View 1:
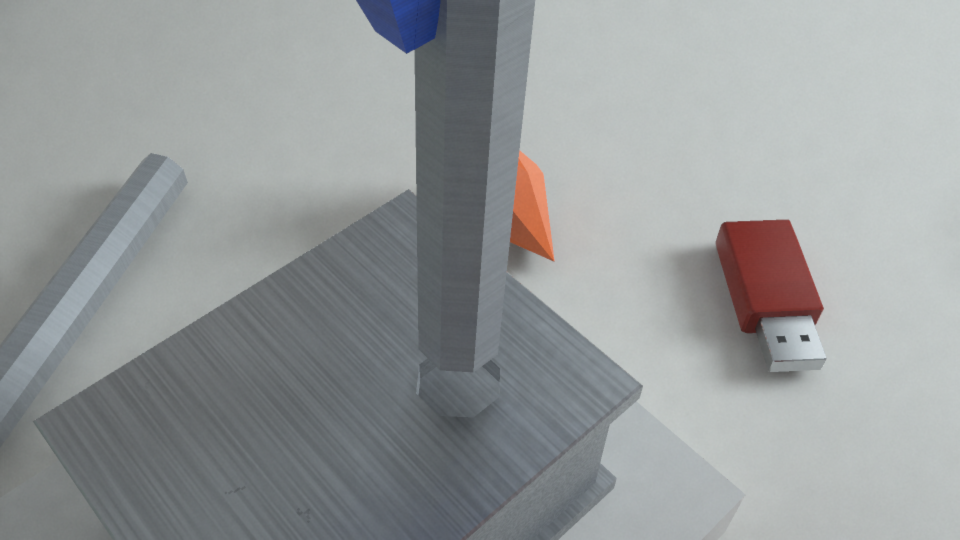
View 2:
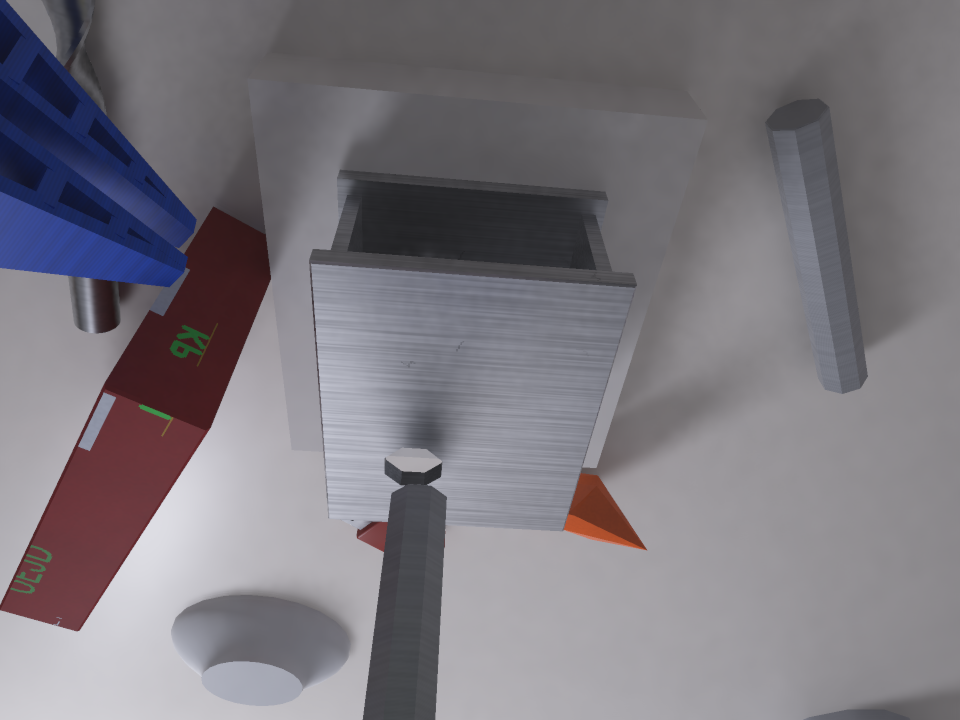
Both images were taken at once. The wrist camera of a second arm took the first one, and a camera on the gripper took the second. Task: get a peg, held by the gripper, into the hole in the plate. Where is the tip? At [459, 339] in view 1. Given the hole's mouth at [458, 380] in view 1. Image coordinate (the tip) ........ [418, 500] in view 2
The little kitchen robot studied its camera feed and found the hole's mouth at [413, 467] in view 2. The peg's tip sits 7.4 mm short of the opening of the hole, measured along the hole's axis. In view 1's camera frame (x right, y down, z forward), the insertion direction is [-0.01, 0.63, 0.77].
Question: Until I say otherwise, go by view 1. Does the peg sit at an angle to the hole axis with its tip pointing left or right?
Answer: Left

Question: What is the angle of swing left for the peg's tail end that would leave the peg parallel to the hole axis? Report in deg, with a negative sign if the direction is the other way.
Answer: 2

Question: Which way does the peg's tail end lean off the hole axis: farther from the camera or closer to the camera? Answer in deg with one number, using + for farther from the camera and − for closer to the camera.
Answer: 1

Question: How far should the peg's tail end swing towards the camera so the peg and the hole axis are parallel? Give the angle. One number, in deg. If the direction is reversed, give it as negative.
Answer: 1

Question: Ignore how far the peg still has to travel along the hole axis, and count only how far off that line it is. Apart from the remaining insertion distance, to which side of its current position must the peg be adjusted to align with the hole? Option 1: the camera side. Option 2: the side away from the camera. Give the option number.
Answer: 1
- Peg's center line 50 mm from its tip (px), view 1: [471, 63]
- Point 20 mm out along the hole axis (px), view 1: [457, 301]
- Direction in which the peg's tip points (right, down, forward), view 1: [-0.04, 0.64, 0.77]
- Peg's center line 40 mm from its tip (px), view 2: [401, 698]
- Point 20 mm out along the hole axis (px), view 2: [406, 546]
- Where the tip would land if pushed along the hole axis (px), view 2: [420, 473]
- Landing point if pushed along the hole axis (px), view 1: [459, 367]
